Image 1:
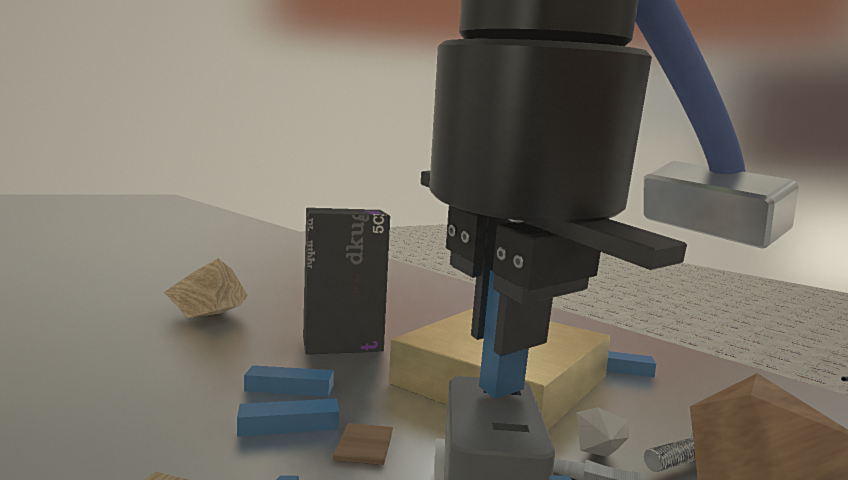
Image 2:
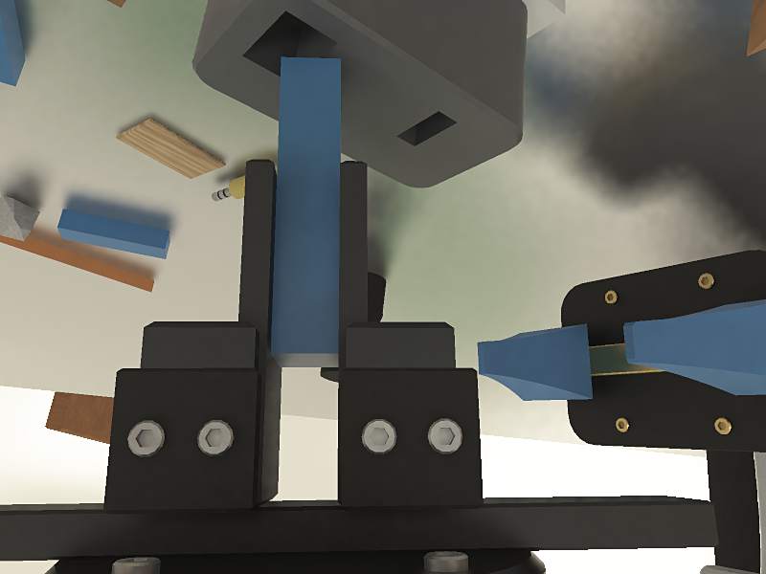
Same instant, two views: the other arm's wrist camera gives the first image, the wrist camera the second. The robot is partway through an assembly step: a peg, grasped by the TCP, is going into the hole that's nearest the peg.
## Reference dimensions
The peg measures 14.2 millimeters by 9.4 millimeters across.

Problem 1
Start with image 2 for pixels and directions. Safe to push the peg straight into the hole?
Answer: No. Swing the peg's back end 7.8 degrees left and 3.3 degrees toward the camera, pivoting on its tip. Roll it 35.0 degrees clockwise, as seen from its back end. Shift the peg 4.9 mm left and 3.3 mm toward the camera. Then slide it straight in.

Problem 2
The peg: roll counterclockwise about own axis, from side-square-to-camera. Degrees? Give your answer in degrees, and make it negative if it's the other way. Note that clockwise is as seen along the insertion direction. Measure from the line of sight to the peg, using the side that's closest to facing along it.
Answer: 3.1

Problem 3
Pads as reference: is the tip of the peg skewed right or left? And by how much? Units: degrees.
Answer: 0.0 degrees

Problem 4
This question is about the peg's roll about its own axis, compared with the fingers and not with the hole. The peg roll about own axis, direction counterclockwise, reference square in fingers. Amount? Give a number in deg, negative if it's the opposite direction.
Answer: 0.0
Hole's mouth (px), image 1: (501, 388)
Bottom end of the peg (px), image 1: (501, 387)
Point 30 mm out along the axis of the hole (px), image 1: (507, 314)
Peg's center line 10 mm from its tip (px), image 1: (503, 364)
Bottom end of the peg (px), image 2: (313, 83)
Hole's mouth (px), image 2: (288, 49)
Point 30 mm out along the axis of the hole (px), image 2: (256, 212)
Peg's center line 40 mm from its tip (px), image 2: (308, 314)
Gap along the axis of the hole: 2.9 mm
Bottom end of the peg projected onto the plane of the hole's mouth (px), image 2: (315, 69)
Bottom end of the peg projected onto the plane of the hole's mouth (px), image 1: (500, 395)

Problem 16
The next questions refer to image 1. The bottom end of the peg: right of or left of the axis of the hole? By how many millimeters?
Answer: Left, 0.1 mm
